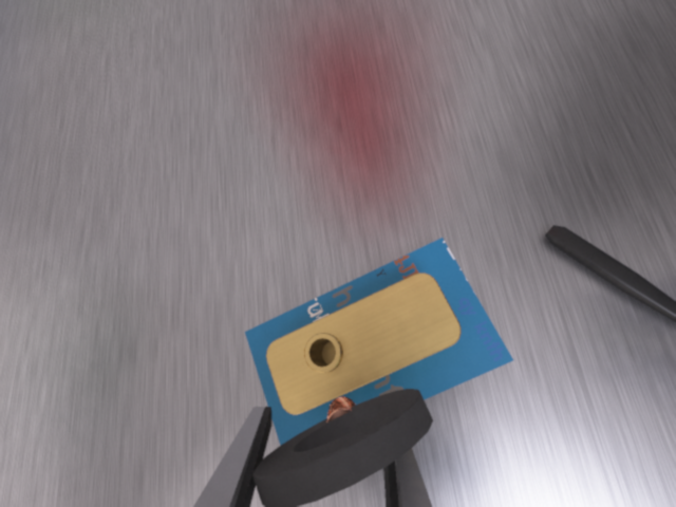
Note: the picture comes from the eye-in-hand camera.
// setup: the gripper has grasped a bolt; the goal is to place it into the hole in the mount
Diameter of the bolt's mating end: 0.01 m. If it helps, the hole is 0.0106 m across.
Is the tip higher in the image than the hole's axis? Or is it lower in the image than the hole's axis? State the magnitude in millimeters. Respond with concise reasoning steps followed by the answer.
Tip at [342, 411], hole at [322, 352]
Gap along the axis ≈ 5.6 mm
Pushed straight in, it lands at [346, 409]
Its miss has a component of 56.7 px down in the image
Scale that way ≈ 2.87 px/mm
Offset = 56.7 / 2.87 = 19.8 mm
Answer: 19.8 mm lower
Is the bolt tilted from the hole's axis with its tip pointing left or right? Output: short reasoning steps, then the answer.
Tip at [342, 411]
50 mm back along its center line: [344, 449]
If it were straight, that would be at [293, 442]
The difference has a component of 49.4 px right
At about 4.58 px/mm, that's 49.4 / 4.58 = 10.8 mm
Its back end leans asin(10.8 / 50) = 12° that way, so its tip points left
Answer: Left
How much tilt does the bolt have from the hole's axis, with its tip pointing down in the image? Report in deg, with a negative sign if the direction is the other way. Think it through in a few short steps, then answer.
Tip at [342, 411]
50 mm back along its center line: [344, 449]
If it were straight, that would be at [293, 442]
The difference has a component of 5.5 px down in the image
At about 5.29 px/mm, that's 5.5 / 5.29 = 1.0 mm
Its back end leans asin(1.0 / 50) = 1° that way, so its tip points up in the image
Answer: -1
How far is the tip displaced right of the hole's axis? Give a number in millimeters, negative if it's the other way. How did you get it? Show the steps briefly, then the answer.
Tip at [342, 411], hole at [322, 352]
Gap along the axis ≈ 5.6 mm
Pushed straight in, it lands at [346, 409]
Its miss has a component of 23.9 px right
Scale that way ≈ 2.63 px/mm
Offset = 23.9 / 2.63 = 9.1 mm
Answer: 9.1
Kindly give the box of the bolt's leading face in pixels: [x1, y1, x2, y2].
[328, 396, 356, 426]
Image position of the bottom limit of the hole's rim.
[322, 366]
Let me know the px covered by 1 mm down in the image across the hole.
2.7
